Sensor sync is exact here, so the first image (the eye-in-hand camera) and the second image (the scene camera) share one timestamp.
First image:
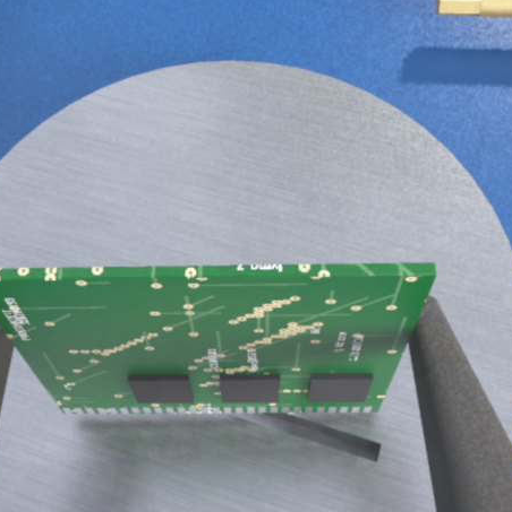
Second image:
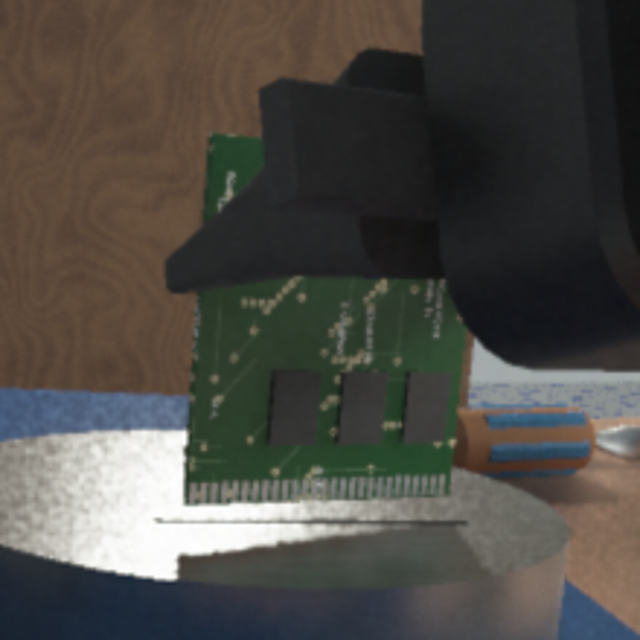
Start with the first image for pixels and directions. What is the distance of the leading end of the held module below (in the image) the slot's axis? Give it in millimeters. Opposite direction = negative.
2
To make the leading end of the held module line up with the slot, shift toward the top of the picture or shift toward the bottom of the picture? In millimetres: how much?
up, 2 mm
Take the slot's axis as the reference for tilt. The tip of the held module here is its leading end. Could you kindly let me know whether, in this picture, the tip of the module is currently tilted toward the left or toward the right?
The tip is tilted toward the left.
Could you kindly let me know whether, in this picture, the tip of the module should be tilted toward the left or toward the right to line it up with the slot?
The tip should be tilted toward the right.
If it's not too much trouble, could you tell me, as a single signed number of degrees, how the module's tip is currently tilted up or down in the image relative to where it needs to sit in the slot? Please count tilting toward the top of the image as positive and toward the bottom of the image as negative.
-2°
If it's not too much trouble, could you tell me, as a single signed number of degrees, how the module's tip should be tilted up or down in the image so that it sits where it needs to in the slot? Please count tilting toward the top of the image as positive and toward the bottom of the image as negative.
+2°
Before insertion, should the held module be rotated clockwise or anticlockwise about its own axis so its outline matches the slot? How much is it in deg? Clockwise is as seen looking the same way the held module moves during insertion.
clockwise, 19 deg
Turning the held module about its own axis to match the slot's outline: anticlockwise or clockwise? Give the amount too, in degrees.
clockwise, 19 deg
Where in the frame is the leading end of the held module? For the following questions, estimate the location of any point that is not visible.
(219,408)
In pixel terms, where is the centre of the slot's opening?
(224,403)
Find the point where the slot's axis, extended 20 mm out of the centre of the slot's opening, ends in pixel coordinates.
(216,371)
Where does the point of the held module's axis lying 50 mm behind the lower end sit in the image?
(202,299)
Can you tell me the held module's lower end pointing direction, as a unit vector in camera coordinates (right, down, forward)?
[0.06, 0.52, 0.86]
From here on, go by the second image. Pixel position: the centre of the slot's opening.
(316,522)
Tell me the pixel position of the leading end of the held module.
(322,500)
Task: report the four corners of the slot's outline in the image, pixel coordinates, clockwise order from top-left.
(151,518), (465,520), (472,525), (155,523)
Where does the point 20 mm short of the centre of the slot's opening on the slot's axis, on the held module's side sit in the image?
(325,407)
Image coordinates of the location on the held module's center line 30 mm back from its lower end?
(338,324)
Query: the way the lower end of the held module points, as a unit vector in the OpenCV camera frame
[-0.10, 0.97, 0.23]
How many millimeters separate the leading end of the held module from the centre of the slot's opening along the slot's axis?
4 mm
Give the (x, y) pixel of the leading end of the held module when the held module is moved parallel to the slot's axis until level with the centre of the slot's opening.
(320,525)
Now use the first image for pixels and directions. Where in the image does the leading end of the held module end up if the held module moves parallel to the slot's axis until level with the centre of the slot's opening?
(221,414)
